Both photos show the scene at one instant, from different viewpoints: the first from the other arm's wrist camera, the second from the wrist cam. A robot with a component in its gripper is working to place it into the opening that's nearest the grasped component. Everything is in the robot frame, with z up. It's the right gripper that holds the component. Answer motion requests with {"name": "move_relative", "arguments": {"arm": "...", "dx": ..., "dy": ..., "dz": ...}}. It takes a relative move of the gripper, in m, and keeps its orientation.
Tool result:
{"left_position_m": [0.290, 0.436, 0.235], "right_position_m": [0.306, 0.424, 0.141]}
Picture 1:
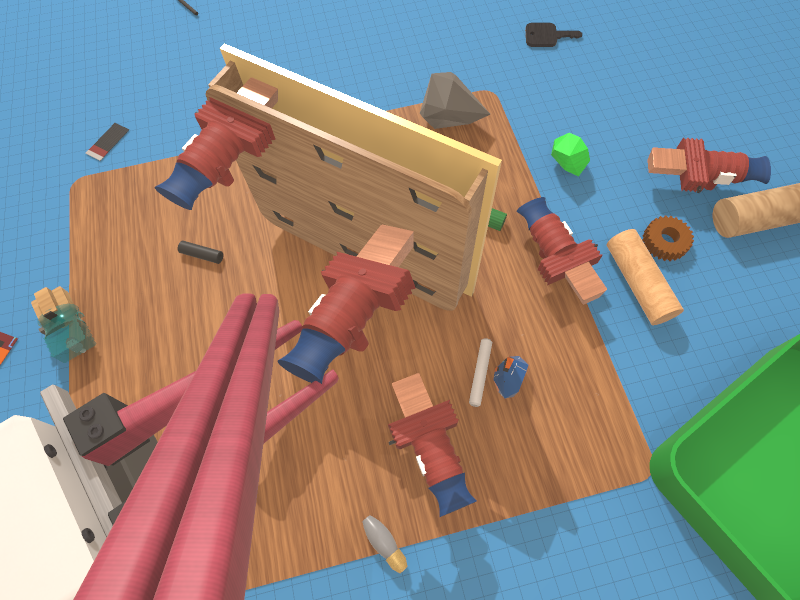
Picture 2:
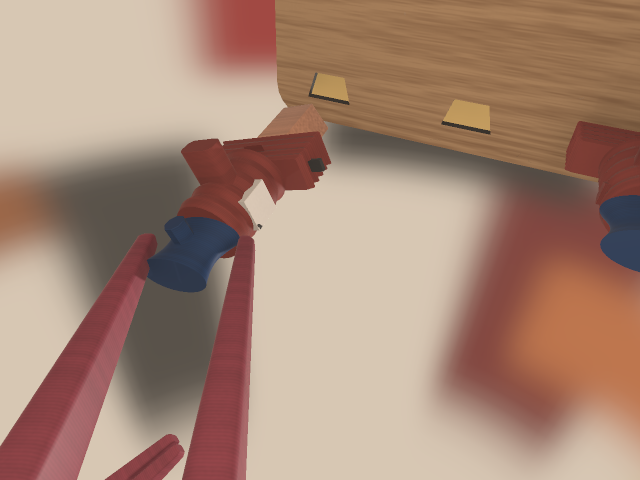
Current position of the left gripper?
[0.290, 0.436, 0.235]
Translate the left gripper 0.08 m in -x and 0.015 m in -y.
{"name": "move_relative", "arguments": {"arm": "left", "dx": -0.080, "dy": -0.015, "dz": 0.000}}
